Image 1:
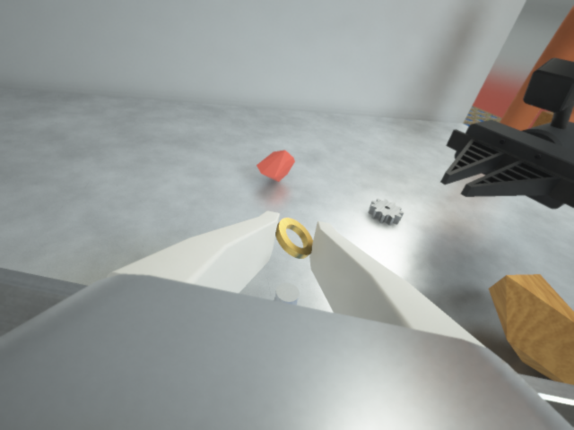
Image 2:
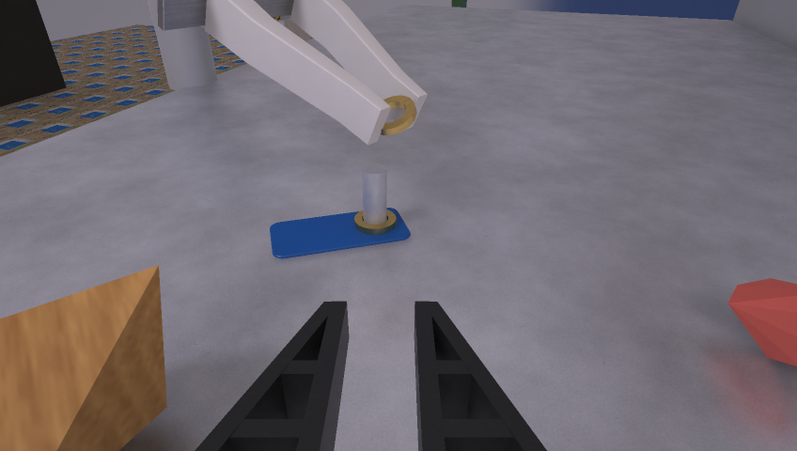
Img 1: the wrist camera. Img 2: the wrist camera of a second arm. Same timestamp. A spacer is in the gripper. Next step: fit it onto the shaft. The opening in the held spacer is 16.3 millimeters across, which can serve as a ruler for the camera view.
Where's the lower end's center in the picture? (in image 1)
[292, 240]

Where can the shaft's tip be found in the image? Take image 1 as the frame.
[287, 291]

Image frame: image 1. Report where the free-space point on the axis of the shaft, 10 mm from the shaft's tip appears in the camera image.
[290, 281]

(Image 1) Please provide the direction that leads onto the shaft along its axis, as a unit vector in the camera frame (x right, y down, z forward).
[-0.16, 0.80, 0.58]

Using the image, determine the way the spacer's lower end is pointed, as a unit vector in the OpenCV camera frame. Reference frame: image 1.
[-0.61, 0.60, 0.53]

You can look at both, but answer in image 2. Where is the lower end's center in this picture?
[394, 118]

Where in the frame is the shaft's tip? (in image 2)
[374, 168]

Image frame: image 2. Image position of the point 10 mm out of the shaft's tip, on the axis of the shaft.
[374, 152]

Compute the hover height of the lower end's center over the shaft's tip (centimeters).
3.20 cm

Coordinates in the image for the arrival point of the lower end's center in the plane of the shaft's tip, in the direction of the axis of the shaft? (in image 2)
[393, 171]

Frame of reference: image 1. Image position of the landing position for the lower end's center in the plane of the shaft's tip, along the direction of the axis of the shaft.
[284, 276]

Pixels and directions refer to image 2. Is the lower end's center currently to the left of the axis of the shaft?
no

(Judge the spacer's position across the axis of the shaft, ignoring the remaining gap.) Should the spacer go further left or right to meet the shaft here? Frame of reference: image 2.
left

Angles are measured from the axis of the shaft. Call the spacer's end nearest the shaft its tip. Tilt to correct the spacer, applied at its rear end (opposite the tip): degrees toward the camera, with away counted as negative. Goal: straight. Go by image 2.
-21.9°

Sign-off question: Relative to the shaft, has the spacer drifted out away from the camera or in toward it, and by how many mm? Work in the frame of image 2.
In toward the camera, 4.8 mm

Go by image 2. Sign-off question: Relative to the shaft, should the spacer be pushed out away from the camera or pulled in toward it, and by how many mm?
Out away from the camera, 4.8 mm

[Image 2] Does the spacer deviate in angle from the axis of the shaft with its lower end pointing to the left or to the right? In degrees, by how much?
right, 19.3 deg

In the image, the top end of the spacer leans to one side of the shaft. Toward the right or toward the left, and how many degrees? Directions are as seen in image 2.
Toward the left, 19.3°

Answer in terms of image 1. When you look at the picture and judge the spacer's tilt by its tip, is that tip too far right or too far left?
The tip is too far left.

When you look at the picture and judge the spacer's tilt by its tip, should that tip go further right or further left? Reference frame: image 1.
The tip should go further right.
